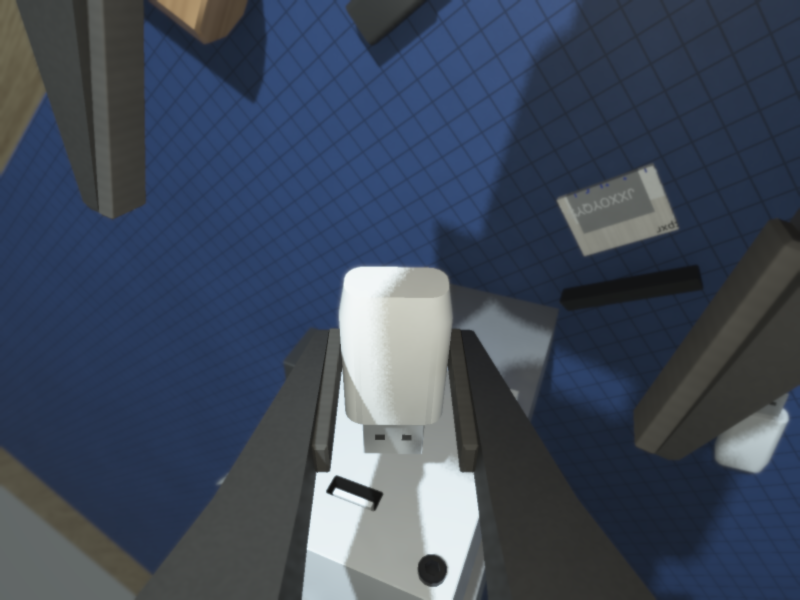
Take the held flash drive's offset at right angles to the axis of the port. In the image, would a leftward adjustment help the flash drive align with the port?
Yes
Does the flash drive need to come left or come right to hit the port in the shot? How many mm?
Left, 9 mm
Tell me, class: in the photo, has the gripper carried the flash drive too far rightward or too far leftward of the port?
It has carried it too far rightward.
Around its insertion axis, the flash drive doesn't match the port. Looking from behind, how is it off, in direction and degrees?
Counter-clockwise by 23°
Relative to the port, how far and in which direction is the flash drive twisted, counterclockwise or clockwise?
It's twisted 23° counterclockwise.
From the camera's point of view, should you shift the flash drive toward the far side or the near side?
The far side
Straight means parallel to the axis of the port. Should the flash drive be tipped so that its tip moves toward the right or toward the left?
Its tip should move toward the right.
